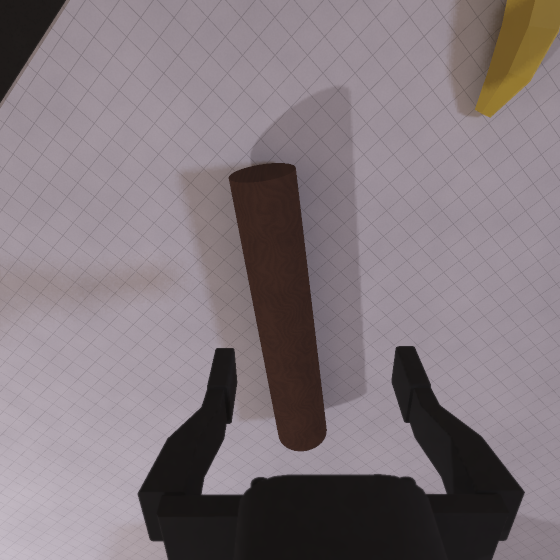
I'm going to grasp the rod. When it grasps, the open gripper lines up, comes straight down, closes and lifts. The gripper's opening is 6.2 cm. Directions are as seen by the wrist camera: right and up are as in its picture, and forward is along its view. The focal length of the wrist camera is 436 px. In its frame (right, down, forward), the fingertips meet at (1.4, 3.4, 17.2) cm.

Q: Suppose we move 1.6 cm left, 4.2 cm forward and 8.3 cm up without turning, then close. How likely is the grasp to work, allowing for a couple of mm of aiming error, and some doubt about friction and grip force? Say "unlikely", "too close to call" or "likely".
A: too close to call

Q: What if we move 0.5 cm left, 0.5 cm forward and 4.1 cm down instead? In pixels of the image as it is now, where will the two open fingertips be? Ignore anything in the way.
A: (225, 464) and (377, 463)

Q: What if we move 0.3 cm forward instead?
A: (236, 364) and (390, 362)
